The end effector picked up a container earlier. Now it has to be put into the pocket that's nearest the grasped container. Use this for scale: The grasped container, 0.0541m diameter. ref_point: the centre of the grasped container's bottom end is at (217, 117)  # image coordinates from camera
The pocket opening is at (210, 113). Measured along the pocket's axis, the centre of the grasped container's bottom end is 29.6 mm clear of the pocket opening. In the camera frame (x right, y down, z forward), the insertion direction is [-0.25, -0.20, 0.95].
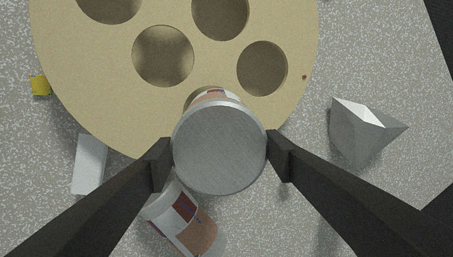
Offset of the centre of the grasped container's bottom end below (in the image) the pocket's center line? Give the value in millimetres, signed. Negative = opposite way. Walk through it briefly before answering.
Leading end at (217, 117), pocket at (210, 113)
Gap along the axis ≈ 29.6 mm
Pushed straight in, it lands at (210, 112)
Its miss has a component of 1.0 px up in the image
Scale that way ≈ 0.97 px/mm
Offset = 1.0 / 0.97 = 1.0 mm
Answer: -1.0
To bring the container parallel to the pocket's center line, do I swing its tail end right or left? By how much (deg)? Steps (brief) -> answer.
Leading end at (217, 117)
50 mm back along its center line: (218, 129)
If it were straight, that would be at (231, 128)
The difference has a component of 13.5 px left
At about 1.31 px/mm, that's 13.5 / 1.31 = 10.3 mm
Its tail end leans asin(10.3 / 50) = 12° that way, so its leading end points right
Answer: Right, 12 degrees
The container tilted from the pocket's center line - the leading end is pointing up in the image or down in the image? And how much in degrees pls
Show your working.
Leading end at (217, 117)
50 mm back along its center line: (218, 129)
If it were straight, that would be at (231, 128)
The difference has a component of 0.7 px down in the image
At about 1.32 px/mm, that's 0.7 / 1.32 = 0.5 mm
Its tail end leans asin(0.5 / 50) = 1° that way, so its leading end points up in the image
Answer: Up, 1 degree
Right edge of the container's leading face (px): (244, 117)
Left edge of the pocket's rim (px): (182, 115)
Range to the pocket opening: 27.8 cm
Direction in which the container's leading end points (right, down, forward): [-0.05, -0.21, 0.98]
